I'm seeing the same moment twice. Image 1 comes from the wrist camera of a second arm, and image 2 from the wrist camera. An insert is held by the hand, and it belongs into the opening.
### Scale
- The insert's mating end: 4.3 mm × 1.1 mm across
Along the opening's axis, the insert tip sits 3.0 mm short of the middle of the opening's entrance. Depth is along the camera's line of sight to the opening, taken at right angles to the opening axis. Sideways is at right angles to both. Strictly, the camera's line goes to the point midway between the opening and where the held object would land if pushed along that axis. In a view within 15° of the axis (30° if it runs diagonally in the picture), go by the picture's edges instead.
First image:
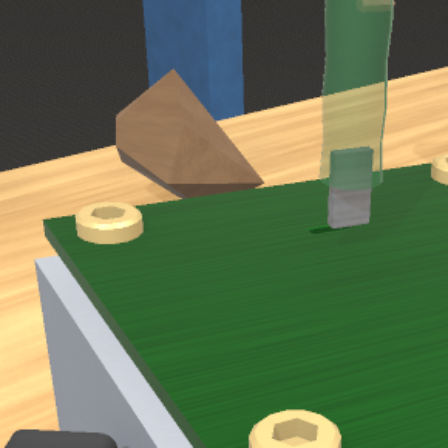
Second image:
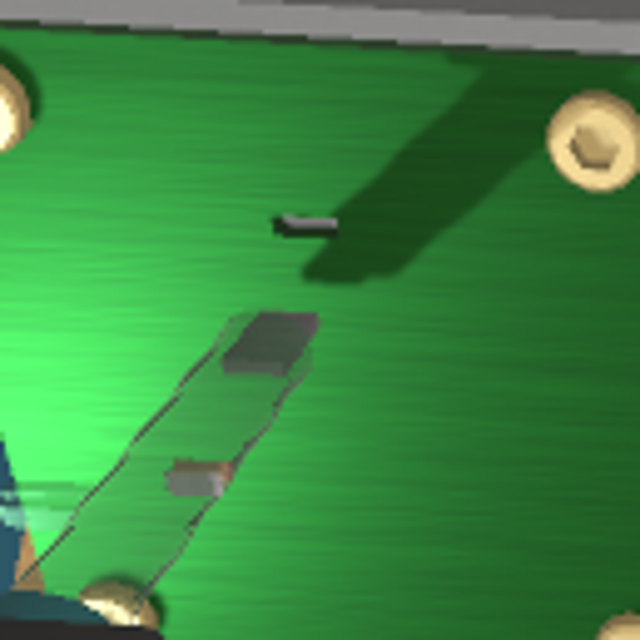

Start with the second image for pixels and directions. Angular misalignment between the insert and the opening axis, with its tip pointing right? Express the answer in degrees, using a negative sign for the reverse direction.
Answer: -1
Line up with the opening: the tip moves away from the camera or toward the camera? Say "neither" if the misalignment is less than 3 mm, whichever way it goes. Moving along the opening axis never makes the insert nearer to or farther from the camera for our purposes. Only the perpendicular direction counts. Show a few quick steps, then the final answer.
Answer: The second image: tip at (290, 317), opening at (305, 227)
The first image: tip at (348, 224), opening at (330, 228)
Let g be the gap along the axis, d the offset away from the second image's camera, and s the offset to the right in the second image
s ≈ 3.2 mm
In the second image it looks 5.8 mm out along the axis: 0.53 g + 0.85 d - 0.02 s = 5.8
In the first image it looks 0.5 mm out along the axis: 0.92 g - 0.39 d - 0.09 s = 0.5
Solving: g = 3.0 mm, d = 5.0 mm
=> Toward
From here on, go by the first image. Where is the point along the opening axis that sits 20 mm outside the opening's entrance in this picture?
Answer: (334, 41)
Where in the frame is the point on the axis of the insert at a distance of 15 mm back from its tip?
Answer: (355, 78)
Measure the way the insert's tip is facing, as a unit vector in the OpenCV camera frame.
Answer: [-0.09, 0.85, 0.52]
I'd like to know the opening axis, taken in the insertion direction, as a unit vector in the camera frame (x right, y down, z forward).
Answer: [-0.07, 0.84, 0.53]
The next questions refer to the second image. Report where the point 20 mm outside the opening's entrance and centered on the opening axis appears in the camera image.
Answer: (197, 352)
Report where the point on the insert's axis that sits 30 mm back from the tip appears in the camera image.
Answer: (124, 538)
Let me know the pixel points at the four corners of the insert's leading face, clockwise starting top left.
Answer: (260, 309), (318, 312), (321, 326), (262, 323)
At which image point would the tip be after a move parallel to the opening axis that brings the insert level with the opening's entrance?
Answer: (304, 300)
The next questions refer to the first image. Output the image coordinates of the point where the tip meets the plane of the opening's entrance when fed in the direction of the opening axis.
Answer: (347, 250)
